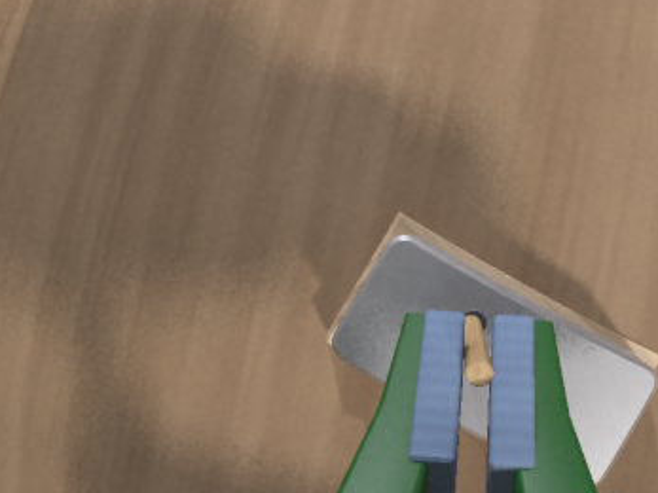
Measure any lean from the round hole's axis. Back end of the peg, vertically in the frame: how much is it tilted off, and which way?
4.9°, down
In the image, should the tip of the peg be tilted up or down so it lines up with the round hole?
down
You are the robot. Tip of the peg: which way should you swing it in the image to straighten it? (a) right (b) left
a
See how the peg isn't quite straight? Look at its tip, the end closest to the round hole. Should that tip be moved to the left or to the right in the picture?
Right
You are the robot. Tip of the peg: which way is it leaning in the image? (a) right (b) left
b
